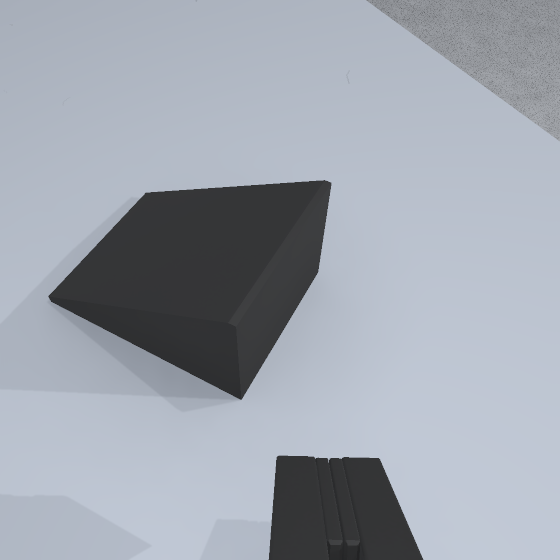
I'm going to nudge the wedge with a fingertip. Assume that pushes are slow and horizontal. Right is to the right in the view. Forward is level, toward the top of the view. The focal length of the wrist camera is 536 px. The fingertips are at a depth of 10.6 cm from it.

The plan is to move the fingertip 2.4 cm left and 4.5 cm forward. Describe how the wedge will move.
It slides, and turns clockwise by about 10° (seen from above).
